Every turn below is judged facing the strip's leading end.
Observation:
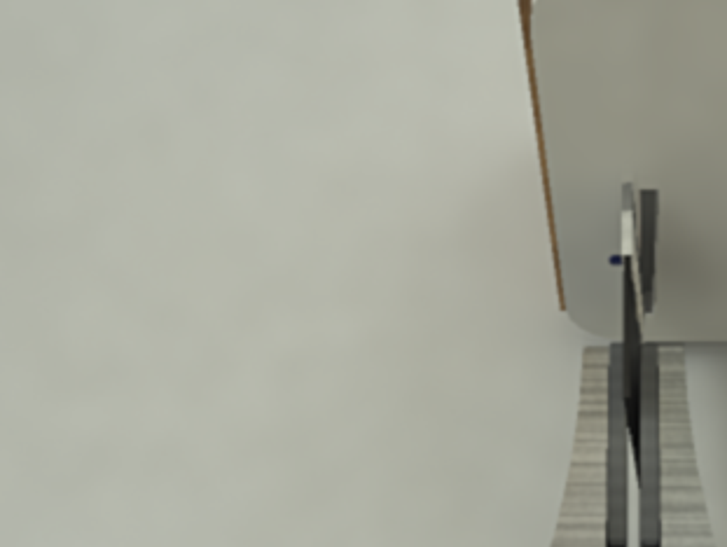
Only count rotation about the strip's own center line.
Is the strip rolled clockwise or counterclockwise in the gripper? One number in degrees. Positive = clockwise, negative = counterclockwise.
4
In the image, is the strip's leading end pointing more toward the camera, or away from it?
Away
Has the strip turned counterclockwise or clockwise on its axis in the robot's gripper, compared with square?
Clockwise
